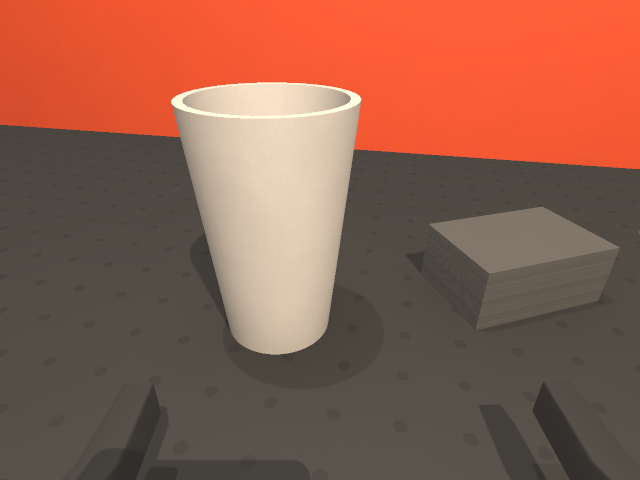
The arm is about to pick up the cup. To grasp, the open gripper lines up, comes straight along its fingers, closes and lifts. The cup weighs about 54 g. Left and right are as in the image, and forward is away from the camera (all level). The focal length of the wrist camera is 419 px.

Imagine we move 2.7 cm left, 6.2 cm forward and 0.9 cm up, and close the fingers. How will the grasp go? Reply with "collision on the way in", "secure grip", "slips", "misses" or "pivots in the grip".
secure grip

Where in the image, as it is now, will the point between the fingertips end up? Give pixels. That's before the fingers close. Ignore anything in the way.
(274, 256)

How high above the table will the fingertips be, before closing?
3.7 cm

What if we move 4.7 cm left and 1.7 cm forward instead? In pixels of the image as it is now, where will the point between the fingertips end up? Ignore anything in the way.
(199, 353)

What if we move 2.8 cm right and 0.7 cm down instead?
(444, 415)

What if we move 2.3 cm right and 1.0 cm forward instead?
(420, 372)

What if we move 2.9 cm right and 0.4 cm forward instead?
(447, 386)

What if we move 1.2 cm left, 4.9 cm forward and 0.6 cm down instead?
(309, 306)
